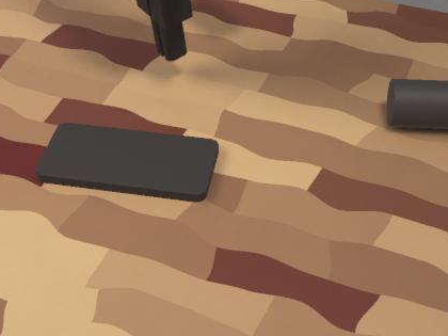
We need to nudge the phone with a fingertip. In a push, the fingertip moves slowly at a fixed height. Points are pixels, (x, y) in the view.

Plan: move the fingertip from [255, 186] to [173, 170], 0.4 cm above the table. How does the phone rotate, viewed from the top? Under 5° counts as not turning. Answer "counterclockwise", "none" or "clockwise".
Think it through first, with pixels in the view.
In the view, it goes mostly left.
The center of mass is at [128, 160].
The push's line passes through the center of mass.
Pushing left, through the center of mass, slides it with almost no turn.
Answer: none
